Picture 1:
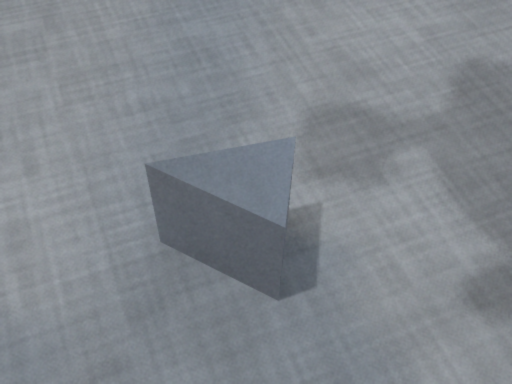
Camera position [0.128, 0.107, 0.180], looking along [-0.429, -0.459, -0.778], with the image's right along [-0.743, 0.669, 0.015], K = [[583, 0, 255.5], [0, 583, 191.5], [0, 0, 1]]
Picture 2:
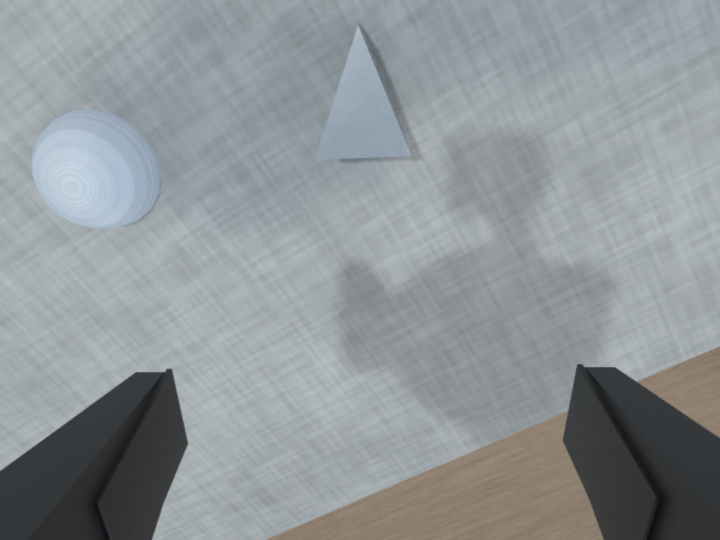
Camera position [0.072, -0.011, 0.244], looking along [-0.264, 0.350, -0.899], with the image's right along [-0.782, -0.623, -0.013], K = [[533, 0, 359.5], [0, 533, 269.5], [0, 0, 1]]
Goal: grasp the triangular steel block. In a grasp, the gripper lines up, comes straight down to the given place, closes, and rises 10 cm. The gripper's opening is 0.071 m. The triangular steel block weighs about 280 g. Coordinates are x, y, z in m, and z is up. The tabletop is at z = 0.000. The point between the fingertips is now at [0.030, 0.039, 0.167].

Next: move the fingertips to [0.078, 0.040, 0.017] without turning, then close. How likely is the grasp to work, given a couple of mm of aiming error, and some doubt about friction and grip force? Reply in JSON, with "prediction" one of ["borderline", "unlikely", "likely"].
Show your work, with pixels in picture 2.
Open fingertips: [193, 108] and [365, 105]
Their height above the table: 0.017 m
Way in: a finger hits the triangular steel block at [366, 92].
Answer: {"prediction": "unlikely"}

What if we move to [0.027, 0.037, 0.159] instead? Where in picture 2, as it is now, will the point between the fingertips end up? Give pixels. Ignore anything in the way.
[390, 383]

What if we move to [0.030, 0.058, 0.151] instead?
[317, 411]

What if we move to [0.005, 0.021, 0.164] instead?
[539, 405]

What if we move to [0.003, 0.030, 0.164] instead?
[510, 437]

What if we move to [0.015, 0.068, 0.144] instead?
[346, 447]

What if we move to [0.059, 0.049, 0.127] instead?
[252, 259]

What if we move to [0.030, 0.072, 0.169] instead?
[269, 513]
